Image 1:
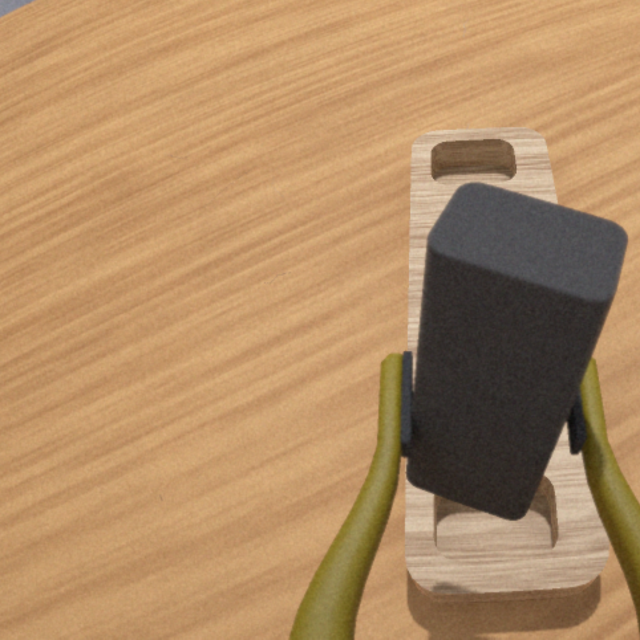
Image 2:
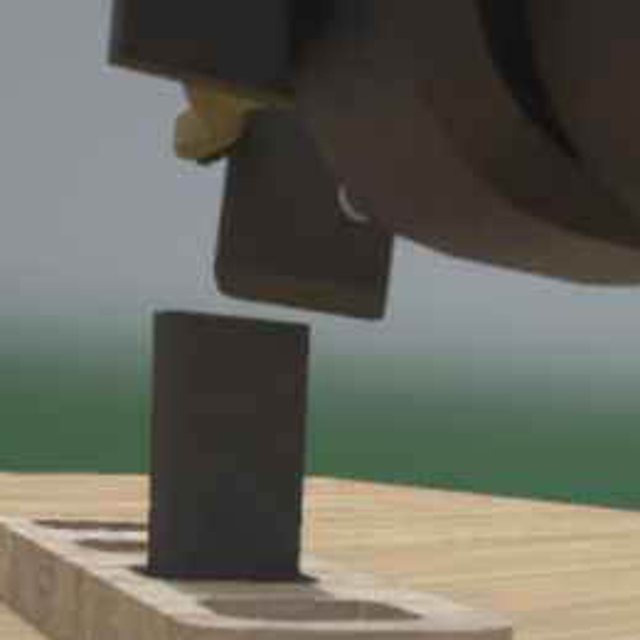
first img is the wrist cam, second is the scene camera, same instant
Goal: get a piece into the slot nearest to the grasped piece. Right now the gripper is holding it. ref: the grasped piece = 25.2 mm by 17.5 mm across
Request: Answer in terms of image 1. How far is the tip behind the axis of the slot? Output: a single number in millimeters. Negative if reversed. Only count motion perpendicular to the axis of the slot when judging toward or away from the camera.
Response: -5
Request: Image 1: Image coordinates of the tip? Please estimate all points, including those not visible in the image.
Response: [475, 468]
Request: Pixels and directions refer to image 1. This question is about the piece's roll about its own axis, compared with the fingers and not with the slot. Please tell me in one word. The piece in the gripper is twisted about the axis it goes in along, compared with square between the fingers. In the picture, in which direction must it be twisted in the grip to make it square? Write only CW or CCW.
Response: CCW
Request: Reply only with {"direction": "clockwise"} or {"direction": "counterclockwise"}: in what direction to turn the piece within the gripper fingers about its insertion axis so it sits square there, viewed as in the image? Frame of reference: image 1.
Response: {"direction": "counterclockwise"}
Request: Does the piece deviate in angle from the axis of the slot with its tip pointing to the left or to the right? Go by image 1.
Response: Left
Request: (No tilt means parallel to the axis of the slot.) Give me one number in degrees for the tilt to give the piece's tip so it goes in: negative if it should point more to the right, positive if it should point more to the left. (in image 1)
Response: -7°
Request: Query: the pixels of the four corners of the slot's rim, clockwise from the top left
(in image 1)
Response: [433, 474], [552, 468], [560, 556], [434, 562]
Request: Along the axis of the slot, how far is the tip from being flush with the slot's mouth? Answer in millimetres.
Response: 48 mm
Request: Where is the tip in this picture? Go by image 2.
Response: [301, 295]
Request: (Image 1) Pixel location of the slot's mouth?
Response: [495, 515]
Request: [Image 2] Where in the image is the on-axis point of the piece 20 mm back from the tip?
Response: [317, 163]
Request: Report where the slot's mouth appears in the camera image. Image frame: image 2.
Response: [309, 609]
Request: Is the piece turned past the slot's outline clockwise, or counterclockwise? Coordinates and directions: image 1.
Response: clockwise
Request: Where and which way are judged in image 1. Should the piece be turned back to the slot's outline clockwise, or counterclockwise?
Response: counterclockwise
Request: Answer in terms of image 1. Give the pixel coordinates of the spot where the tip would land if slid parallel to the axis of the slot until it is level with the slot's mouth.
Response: [476, 531]
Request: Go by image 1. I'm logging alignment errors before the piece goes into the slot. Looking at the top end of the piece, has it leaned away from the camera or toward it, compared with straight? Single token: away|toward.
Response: away
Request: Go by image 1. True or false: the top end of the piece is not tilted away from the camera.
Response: False
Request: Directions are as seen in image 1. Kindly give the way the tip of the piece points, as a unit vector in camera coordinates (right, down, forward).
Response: [-0.07, 0.74, 0.67]
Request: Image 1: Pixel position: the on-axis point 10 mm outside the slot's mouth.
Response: [496, 504]
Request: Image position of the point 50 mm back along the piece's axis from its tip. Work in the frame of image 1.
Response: [519, 291]
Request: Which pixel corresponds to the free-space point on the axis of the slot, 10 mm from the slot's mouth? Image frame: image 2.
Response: [312, 546]
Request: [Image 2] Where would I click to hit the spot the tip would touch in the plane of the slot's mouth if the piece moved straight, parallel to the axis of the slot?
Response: [288, 613]
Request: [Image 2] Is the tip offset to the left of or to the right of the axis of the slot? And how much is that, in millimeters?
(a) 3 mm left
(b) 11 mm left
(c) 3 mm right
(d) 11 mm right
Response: a
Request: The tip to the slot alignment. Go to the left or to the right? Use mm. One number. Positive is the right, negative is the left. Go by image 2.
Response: +3
